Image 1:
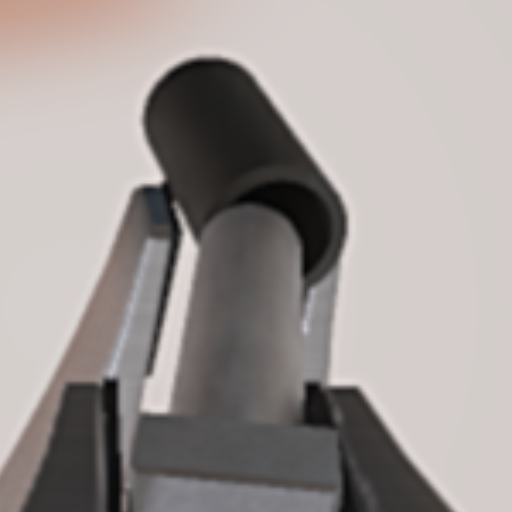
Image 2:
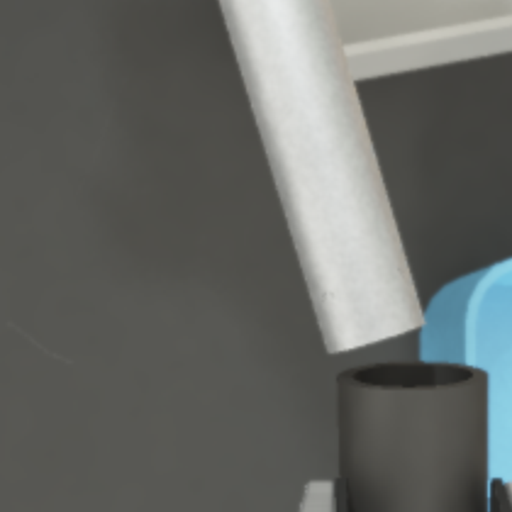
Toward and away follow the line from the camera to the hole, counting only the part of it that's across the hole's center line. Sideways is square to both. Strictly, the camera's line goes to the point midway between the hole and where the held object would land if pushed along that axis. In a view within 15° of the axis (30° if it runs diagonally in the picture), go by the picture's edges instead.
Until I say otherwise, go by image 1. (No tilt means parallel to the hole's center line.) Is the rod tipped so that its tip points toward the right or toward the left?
Its tip points toward the right.

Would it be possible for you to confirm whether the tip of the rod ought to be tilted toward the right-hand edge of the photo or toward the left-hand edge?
It ought to be tilted toward the left-hand edge.

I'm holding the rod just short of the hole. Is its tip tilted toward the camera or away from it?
Away from the camera.

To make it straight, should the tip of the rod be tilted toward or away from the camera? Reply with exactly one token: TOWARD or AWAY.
TOWARD

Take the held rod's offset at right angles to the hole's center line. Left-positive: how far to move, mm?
-4 mm

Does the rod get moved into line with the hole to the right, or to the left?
right
